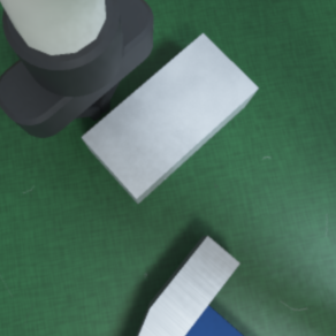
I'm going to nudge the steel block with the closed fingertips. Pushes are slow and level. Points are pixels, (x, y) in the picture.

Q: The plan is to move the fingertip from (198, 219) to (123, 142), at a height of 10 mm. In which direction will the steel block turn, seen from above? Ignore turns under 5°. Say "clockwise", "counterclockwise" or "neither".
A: clockwise
